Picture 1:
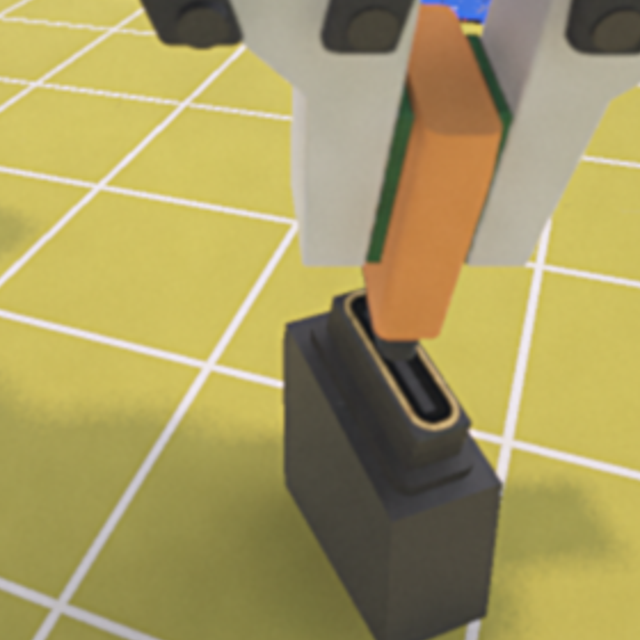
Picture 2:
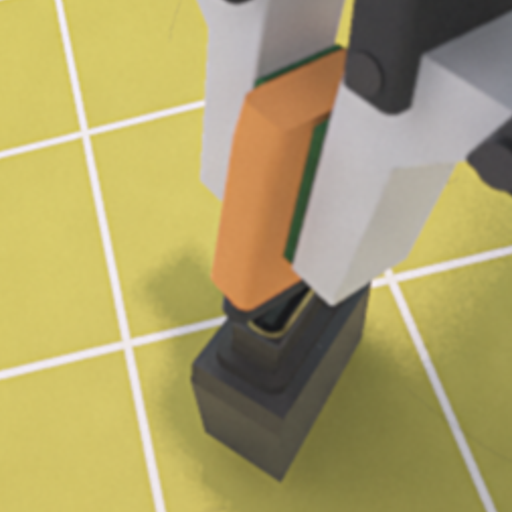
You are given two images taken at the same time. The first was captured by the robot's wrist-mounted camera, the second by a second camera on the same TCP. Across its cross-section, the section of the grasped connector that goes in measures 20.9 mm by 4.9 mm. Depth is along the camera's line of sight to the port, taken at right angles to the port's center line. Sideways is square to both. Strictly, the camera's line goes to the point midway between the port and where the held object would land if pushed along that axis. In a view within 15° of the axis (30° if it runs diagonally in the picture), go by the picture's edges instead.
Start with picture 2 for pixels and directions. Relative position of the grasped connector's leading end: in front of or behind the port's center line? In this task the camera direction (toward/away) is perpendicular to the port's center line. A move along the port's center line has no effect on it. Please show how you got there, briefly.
Picture 2: tip at [280, 285], port at [293, 283]
Picture 1: tip at [384, 294], port at [398, 354]
Let g be the gap along the axis, d the offset away from picture 2's camera, and s the offset to the right in picture 2
s ≈ -1.9 mm
In picture 2 it looks -0.8 mm out along the axis: 0.63 g + 0.77 d + 0.01 s = -0.8
In picture 1 it looks 6.8 mm out along the axis: 0.62 g - 0.37 d - 0.69 s = 6.8
Solving: g = 5.5 mm, d = -5.5 mm
Answer: In front

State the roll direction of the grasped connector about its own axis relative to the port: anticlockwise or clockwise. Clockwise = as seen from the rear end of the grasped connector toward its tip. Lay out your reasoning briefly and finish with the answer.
Across its tip, its midline runs from [268, 274] to [291, 297]
Matched to the port, that would run from [265, 277] to [294, 294]
So it's rolled about 19° clockwise
Answer: Clockwise

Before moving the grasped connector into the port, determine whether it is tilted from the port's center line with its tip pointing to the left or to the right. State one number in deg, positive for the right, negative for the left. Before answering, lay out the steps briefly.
Tip at [280, 285]
30 mm back along its center line: [316, 137]
If it were straight, that would be at [308, 137]
The difference has a component of 7.7 px to the right
At about 8.17 px/mm, that's 7.7 / 8.17 = 0.9 mm
Its rear end leans asin(0.9 / 30) = 2° that way, so its tip points to the left
Answer: -2
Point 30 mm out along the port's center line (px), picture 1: [446, 192]
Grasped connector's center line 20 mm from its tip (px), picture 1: [410, 190]
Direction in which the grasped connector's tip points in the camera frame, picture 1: [-0.02, 0.75, 0.66]
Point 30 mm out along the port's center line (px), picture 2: [323, 144]
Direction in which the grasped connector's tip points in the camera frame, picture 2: [-0.02, 0.75, 0.66]
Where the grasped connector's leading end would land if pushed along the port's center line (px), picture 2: [275, 308]
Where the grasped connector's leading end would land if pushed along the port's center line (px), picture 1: [377, 321]

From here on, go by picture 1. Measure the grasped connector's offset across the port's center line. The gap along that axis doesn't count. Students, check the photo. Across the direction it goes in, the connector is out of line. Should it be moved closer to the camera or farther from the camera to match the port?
Closer

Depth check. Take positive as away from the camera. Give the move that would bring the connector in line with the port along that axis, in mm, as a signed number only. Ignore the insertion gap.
-4.4
